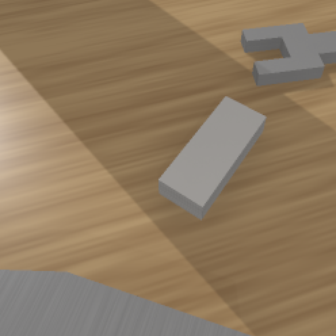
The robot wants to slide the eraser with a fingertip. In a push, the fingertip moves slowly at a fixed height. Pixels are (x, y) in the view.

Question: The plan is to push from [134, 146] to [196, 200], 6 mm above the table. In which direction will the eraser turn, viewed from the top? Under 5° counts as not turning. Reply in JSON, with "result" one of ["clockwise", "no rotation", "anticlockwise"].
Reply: {"result": "anticlockwise"}
